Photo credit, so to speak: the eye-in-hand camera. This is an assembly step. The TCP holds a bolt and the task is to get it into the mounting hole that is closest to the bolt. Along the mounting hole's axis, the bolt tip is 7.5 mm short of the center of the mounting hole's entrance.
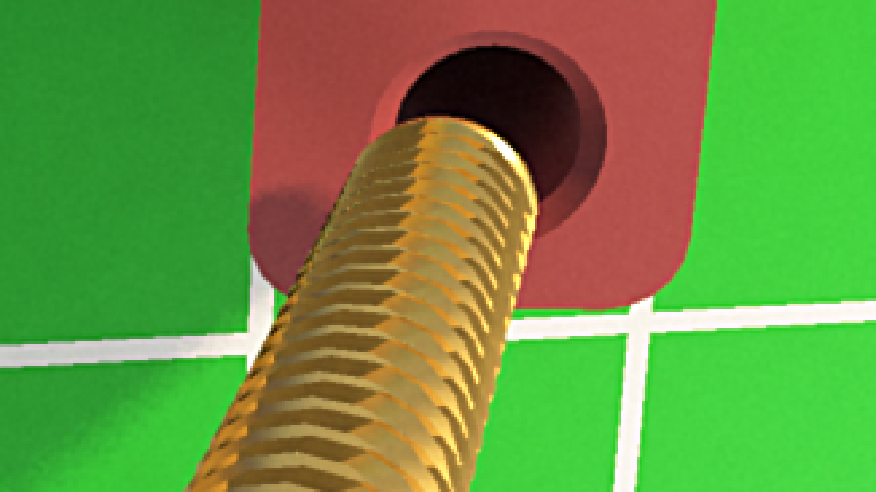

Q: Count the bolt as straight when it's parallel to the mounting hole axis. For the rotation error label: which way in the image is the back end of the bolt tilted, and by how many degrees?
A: Left, 10.0°
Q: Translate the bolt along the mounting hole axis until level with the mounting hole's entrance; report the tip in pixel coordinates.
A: [441, 164]
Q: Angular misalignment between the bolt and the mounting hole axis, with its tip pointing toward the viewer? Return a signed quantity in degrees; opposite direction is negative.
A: -0.9
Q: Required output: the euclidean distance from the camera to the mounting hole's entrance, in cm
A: 15.7 cm
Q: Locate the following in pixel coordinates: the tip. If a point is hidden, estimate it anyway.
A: [442, 202]
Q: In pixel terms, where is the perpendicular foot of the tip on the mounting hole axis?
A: [493, 178]
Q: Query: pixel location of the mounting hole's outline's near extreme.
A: [484, 53]
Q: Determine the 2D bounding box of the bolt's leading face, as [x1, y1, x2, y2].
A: [355, 120, 529, 282]
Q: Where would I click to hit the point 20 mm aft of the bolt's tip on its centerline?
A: [396, 323]
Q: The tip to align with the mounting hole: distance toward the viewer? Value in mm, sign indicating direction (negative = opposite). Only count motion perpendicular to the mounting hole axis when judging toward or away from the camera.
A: 1.6
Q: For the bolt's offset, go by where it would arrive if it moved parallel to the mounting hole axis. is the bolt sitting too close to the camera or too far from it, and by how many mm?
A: too far from the camera, 1.6 mm
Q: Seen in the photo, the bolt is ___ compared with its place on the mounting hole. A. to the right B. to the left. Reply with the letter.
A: B
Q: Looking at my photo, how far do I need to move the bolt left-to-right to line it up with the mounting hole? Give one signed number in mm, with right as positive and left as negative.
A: +4.3 mm
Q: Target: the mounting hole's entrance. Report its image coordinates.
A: [490, 142]
